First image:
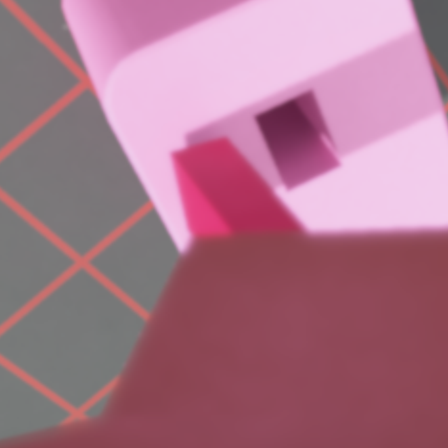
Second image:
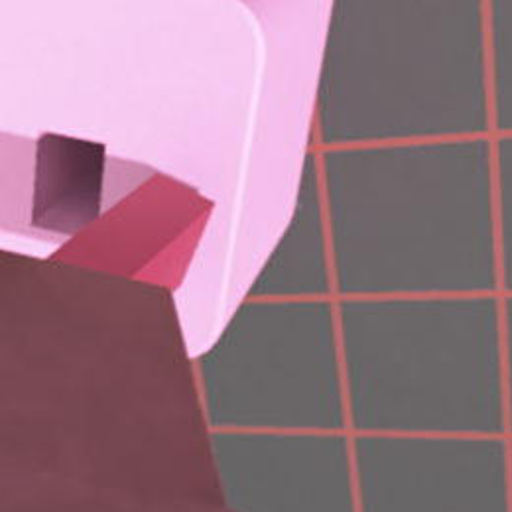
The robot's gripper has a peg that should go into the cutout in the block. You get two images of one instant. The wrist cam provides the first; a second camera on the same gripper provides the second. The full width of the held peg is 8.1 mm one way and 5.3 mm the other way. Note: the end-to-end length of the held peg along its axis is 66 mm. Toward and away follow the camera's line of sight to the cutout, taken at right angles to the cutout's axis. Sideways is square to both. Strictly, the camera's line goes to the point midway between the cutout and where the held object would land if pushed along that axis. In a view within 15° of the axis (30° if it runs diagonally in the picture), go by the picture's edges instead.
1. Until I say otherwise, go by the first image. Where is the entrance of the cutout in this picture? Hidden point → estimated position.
(299, 141)
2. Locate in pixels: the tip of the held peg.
(205, 182)
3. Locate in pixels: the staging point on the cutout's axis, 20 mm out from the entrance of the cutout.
(371, 244)
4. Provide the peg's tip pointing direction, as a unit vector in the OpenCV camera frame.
[-0.48, -0.52, 0.71]
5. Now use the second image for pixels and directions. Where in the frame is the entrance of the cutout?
(67, 186)
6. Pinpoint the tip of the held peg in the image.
(170, 228)
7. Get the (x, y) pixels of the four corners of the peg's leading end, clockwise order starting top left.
(158, 171), (217, 201), (182, 285), (126, 254)
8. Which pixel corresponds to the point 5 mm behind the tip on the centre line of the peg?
(145, 250)
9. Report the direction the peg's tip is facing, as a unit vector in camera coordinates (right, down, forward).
[0.49, -0.42, 0.76]
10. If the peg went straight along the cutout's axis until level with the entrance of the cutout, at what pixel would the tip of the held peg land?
(175, 222)
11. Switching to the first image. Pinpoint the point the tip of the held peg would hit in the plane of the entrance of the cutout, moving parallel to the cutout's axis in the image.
(202, 175)
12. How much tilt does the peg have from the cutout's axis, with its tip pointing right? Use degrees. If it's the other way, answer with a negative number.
-5.4
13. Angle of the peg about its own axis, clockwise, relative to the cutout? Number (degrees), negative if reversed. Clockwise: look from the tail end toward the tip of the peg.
13.2
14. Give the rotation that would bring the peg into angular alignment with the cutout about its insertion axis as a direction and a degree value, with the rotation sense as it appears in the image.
anticlockwise 13.2 deg
